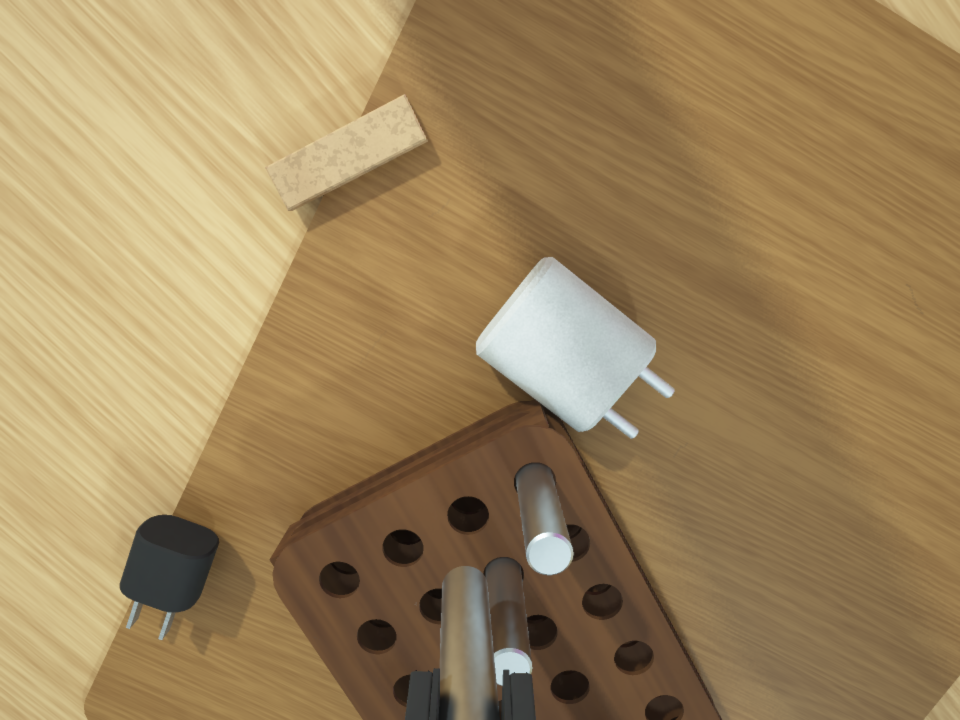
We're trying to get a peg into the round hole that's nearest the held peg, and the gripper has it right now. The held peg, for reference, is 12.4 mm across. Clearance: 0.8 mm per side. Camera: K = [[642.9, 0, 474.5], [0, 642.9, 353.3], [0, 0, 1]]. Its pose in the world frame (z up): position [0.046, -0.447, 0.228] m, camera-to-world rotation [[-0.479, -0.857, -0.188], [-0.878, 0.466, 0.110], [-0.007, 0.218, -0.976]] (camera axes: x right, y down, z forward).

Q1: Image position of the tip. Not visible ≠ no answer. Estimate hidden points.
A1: [464, 585]

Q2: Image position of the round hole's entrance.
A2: [468, 515]

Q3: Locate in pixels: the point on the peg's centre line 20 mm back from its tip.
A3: [466, 630]

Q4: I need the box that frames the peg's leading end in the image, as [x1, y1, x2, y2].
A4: [445, 567, 484, 603]

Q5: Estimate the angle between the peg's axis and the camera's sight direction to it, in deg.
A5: 31

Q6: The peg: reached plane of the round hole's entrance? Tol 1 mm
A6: no

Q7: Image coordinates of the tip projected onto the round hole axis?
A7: [465, 585]

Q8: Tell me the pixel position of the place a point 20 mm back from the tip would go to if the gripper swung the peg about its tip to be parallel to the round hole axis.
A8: [463, 632]

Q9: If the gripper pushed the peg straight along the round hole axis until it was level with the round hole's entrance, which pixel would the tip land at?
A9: [467, 515]

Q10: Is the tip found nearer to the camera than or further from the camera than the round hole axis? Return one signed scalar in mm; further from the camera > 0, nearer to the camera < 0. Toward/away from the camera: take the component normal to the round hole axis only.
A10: -0.1

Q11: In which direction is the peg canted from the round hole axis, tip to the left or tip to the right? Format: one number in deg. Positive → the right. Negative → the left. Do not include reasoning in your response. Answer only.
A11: -2

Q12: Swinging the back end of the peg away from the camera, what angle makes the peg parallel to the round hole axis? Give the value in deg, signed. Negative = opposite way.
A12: 1

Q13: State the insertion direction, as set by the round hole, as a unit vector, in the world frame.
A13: [0.00, 0.00, -1.00]

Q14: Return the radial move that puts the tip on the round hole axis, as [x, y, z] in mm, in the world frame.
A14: [-0.2, -0.1, 0.0]

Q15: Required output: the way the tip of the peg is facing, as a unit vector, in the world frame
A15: [0.00, 0.04, -1.00]
